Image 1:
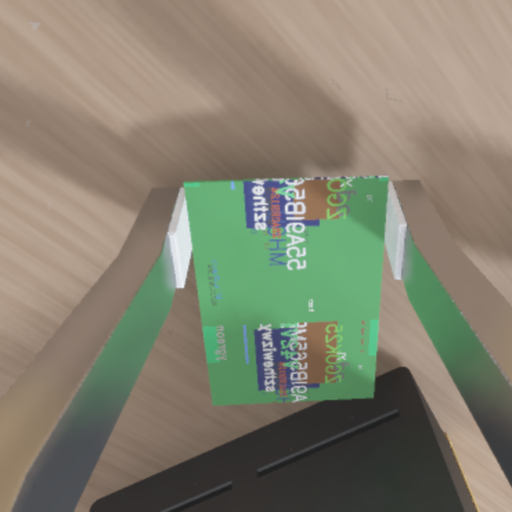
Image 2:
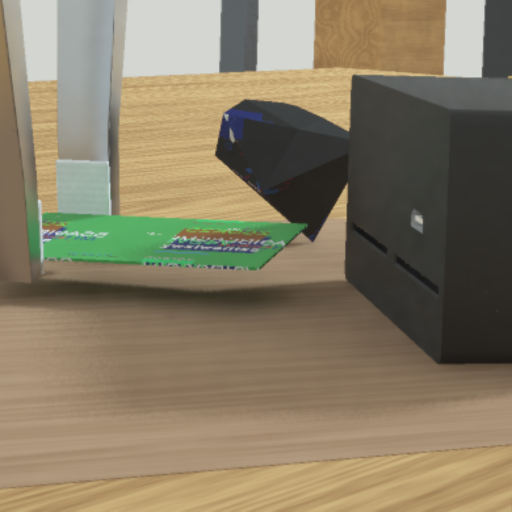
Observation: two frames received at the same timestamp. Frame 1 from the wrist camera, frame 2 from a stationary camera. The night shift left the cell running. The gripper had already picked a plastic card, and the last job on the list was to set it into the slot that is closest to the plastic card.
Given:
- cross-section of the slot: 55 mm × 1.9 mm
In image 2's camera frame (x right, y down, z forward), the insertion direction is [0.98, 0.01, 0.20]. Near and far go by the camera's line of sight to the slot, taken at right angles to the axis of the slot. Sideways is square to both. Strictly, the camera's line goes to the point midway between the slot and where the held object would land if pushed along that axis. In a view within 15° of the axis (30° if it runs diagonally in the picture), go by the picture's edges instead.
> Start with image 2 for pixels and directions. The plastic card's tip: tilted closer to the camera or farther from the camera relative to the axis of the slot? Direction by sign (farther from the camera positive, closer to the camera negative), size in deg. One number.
-24
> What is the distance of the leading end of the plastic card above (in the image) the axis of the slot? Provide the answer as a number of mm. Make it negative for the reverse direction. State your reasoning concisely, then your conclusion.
Tip at (284, 246), slot at (368, 239)
Gap along the axis ≈ 25.2 mm
Pushed straight in, it lands at (368, 247)
Its miss has a component of 7.7 px down in the image
Scale that way ≈ 3.37 px/mm
Offset = 7.7 / 3.37 = 2.3 mm
Final answer: -2.3
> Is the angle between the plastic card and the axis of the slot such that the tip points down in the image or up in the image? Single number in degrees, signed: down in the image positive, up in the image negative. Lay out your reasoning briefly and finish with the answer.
Tip at (284, 246)
50 mm back along its center line: (123, 238)
If it were straight, that would be at (113, 245)
The difference has a component of 6.3 px up in the image
At about 3.39 px/mm, that's 6.3 / 3.39 = 1.9 mm
Its back end leans asin(1.9 / 50) = 2° that way, so its tip points down in the image
Final answer: 2
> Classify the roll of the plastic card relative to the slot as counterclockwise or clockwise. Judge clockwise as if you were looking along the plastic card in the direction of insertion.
Clockwise
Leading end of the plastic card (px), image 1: (293, 401)
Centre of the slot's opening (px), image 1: (327, 443)
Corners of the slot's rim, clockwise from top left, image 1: (259, 470), (395, 411), (397, 415), (259, 475)
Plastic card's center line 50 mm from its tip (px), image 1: (290, 285)
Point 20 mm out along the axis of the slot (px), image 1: (304, 413)
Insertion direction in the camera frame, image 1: [0.40, 0.75, 0.53]
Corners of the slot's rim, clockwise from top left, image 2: (352, 223), (386, 249), (385, 256), (351, 229)
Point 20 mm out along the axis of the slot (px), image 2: (301, 238)
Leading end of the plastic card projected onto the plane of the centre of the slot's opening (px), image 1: (322, 439)
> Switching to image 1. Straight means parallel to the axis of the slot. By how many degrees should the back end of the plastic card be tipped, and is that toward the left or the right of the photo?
23°, toward the left.
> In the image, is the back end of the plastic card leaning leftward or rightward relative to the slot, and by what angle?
Rightward, 23°
